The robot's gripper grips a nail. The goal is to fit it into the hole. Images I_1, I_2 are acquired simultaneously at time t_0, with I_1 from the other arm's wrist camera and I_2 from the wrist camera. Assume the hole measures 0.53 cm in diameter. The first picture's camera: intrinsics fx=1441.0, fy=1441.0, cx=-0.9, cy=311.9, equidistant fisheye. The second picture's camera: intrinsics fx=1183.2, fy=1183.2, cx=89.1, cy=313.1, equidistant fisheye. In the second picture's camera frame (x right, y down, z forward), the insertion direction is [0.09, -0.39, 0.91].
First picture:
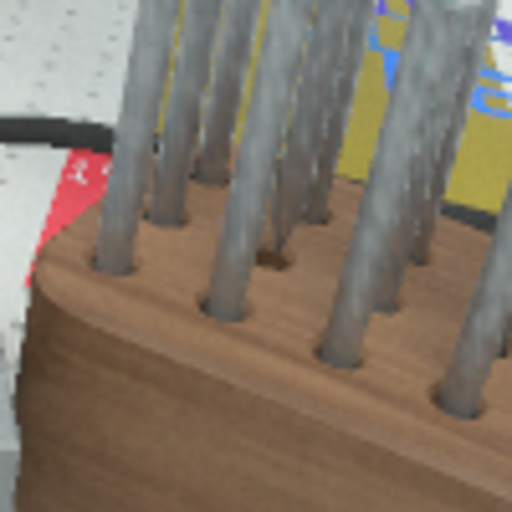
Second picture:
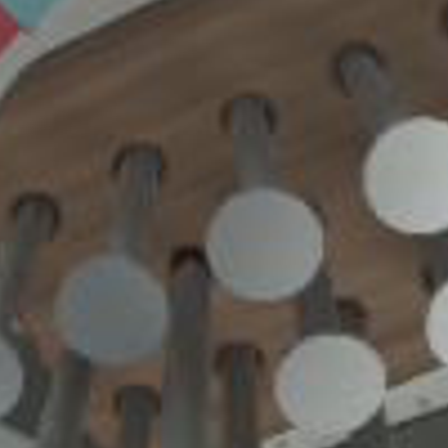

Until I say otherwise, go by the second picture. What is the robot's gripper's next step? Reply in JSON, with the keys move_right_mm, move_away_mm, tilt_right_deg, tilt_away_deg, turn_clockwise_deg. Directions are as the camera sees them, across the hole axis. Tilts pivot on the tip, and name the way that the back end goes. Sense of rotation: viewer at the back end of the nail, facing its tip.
{"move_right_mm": 0.0, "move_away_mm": 1.2, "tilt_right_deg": 0, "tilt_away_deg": 0, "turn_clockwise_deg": 0}
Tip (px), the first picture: [276, 251]
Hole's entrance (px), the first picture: [269, 254]
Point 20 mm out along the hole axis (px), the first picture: [305, 102]
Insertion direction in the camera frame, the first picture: [-0.12, 0.83, 0.55]
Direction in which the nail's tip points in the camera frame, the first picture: [-0.12, 0.83, 0.55]
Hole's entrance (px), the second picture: [191, 269]
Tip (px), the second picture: [191, 260]
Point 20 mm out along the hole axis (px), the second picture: [188, 338]
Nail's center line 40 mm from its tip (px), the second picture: [184, 420]
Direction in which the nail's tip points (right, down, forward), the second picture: [0.09, -0.39, 0.91]
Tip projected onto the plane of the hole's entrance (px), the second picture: [191, 260]
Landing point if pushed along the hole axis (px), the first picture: [276, 252]

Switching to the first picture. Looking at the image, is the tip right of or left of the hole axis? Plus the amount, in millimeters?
Right, 0.8 mm
